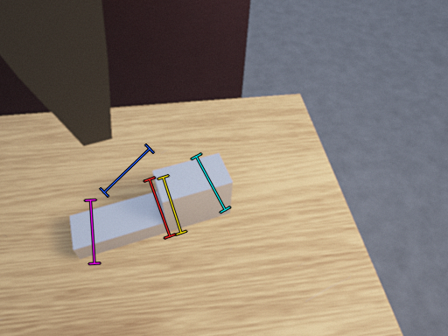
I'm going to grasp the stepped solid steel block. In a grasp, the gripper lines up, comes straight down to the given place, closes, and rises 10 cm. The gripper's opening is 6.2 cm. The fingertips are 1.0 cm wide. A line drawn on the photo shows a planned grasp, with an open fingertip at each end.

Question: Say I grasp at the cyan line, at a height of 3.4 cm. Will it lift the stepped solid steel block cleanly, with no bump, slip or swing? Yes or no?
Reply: No
